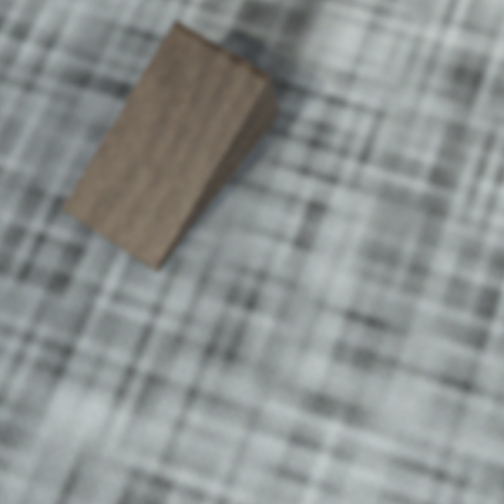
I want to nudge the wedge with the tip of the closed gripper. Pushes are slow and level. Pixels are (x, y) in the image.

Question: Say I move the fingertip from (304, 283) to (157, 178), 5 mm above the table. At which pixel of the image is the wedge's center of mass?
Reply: (185, 130)

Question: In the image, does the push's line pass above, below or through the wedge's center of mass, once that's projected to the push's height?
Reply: Below it

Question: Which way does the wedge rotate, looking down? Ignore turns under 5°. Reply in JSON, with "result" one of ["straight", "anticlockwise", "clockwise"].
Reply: {"result": "clockwise"}
